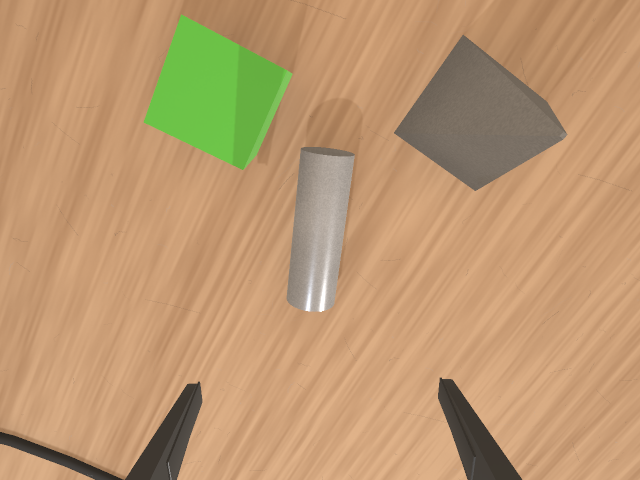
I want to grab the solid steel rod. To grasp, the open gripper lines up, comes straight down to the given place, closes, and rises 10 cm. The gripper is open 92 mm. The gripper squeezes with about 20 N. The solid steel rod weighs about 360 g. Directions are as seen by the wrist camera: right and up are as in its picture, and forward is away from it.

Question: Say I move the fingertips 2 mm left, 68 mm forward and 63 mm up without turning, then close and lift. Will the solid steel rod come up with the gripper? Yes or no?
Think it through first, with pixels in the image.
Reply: Open fingertips: (232, 232) and (400, 229)
Their height above the table: 5 mm
Way in: clear.
The fingers overlap it by 22 mm from their tips.
Width at the pads: 27 mm
Once gripped, the pads press on it about 5° from head-on.
Weight: about 360 g
Center of mass: (318, 230), 3 mm horizontally from the middle of where it's gripped
The pads can hold that.
Answer: Yes
